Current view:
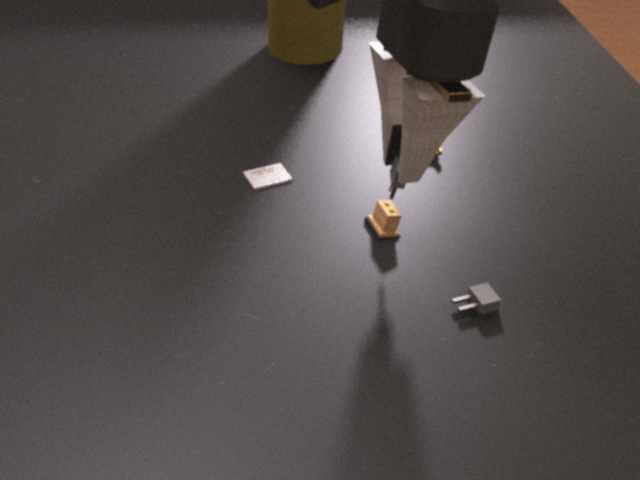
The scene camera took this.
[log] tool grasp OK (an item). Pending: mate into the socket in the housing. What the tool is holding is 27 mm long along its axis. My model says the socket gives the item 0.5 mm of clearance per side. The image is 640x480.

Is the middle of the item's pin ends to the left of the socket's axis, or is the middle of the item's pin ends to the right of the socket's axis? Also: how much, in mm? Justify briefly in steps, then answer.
Tip at (390, 194), socket at (389, 207)
Gap along the axis ≈ 11.3 mm
Pushed straight in, it lands at (386, 208)
Its miss has a component of 3.2 px left
Scale that way ≈ 1.42 px/mm
Offset = 3.2 / 1.42 = 2.3 mm
Final answer: Left, 2.3 mm
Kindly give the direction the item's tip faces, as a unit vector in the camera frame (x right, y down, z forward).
[-0.23, 0.69, 0.68]
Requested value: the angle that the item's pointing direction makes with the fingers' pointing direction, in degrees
9°
